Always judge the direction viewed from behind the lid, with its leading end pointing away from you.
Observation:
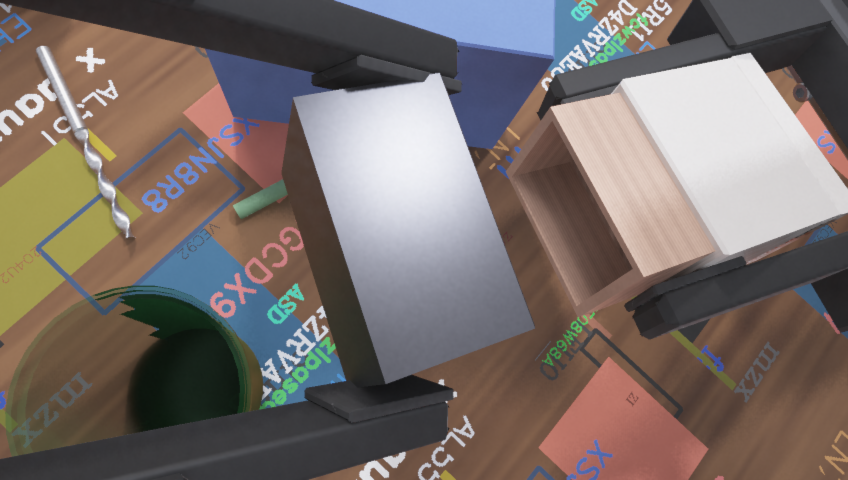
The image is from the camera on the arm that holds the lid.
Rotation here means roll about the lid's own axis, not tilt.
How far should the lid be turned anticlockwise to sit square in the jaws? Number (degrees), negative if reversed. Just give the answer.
-17
